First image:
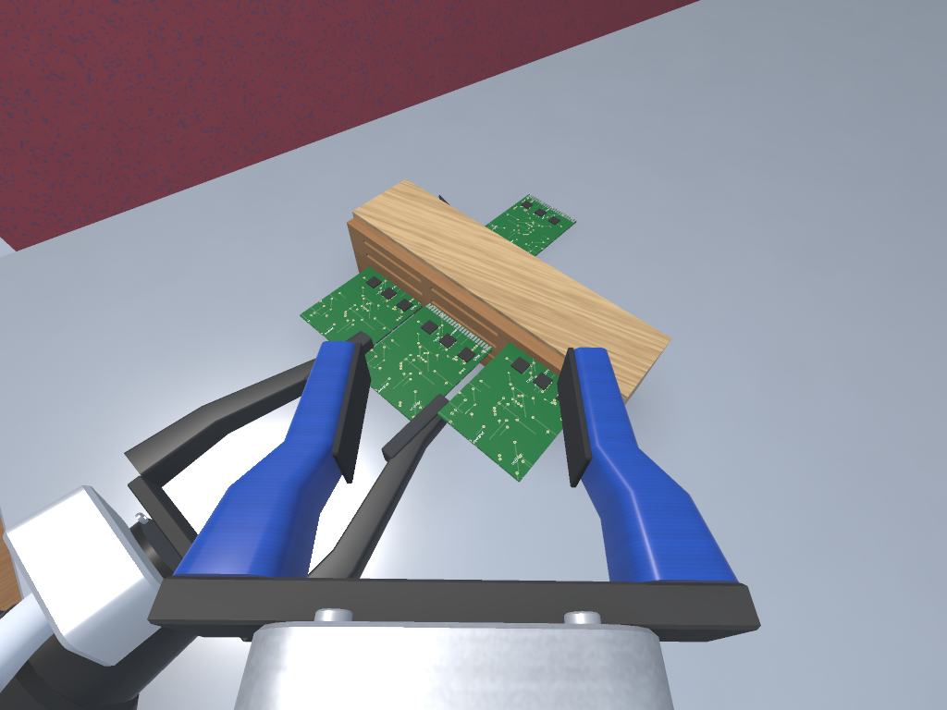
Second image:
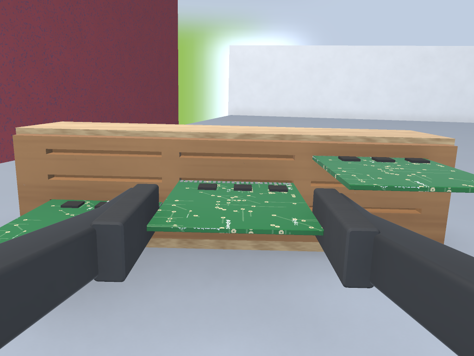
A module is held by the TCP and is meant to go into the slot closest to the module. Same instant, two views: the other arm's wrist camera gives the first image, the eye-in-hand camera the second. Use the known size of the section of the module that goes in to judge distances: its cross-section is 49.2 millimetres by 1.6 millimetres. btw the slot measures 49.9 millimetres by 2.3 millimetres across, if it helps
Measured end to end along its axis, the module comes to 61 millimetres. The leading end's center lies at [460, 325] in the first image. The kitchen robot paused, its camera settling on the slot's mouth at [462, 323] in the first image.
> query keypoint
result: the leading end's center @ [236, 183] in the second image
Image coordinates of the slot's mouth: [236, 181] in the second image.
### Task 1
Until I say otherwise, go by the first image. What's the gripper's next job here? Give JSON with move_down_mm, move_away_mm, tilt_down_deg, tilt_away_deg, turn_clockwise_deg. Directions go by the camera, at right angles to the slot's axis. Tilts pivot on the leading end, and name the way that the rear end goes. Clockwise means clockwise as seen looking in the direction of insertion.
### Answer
{"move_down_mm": -0.1, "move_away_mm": -0.2, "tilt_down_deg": 0, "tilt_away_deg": 0, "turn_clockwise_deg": 0}
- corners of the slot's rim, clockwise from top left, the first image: [431, 299], [496, 345], [495, 348], [431, 302]
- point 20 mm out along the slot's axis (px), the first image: [438, 344]
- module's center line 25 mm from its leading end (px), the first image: [430, 351]
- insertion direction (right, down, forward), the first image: [0.65, -0.61, 0.45]
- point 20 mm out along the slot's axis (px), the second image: [236, 192]
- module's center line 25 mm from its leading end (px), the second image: [236, 197]
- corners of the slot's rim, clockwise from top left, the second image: [179, 177], [293, 180], [293, 185], [179, 182]
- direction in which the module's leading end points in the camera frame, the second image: [0.00, -0.21, 0.98]
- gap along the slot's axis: 2 mm
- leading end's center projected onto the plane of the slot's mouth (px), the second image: [236, 182]
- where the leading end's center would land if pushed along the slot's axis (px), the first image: [462, 323]
